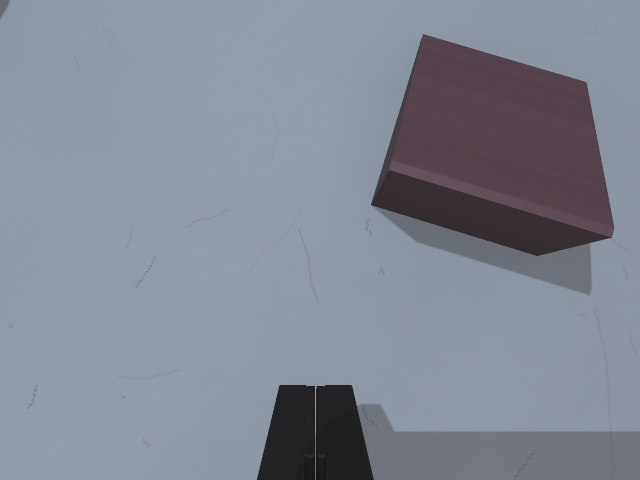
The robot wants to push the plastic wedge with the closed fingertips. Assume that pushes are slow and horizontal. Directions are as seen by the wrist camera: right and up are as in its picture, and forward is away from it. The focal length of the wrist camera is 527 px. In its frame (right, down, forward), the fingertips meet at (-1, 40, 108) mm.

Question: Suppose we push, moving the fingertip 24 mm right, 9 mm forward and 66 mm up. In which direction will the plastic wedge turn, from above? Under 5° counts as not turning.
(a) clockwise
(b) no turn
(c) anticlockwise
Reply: a

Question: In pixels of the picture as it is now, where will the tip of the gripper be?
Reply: (426, 121)

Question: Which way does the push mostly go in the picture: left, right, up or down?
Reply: up

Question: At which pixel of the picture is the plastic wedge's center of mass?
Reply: (485, 155)
